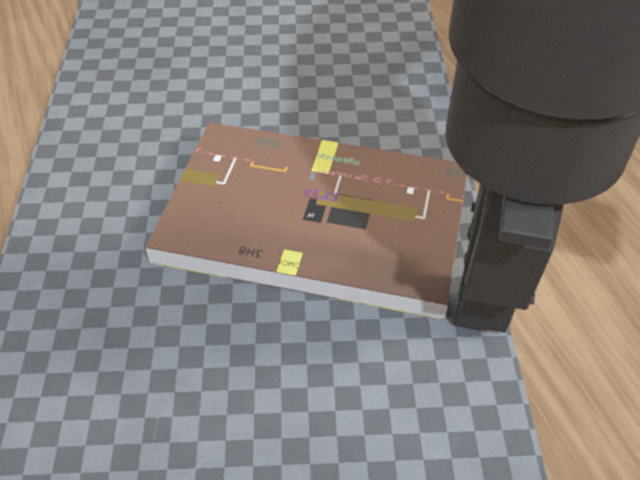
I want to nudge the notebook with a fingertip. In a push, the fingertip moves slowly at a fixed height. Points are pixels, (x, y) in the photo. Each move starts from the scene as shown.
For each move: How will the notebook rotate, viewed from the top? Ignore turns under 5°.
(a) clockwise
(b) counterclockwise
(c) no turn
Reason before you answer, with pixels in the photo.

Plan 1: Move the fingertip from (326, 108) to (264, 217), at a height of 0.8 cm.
Center of mass: (315, 211)
Looking along the push, its line passes 2.2 cm right of the center of mass.
Pushing on the right turns it counterclockwise.
Answer: b

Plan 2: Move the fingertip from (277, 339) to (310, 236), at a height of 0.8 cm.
Center of mass: (315, 211)
Looking along the push, its line passes 0.2 cm right of the center of mass.
That leaves almost no lever to turn it.
Answer: c

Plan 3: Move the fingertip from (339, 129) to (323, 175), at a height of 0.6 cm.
Center of mass: (315, 211)
Looking along the push, its line passes 0.2 cm right of the center of mass.
That leaves almost no lever to turn it.
Answer: c

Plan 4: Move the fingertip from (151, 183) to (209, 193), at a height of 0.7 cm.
Center of mass: (315, 211)
Looking along the push, its line passes 0.1 cm right of the center of mass.
That leaves almost no lever to turn it.
Answer: c

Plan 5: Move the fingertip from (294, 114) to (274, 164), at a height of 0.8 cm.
Center of mass: (315, 211)
Looking along the push, its line passes 3.0 cm right of the center of mass.
Pushing on the right turns it counterclockwise.
Answer: b
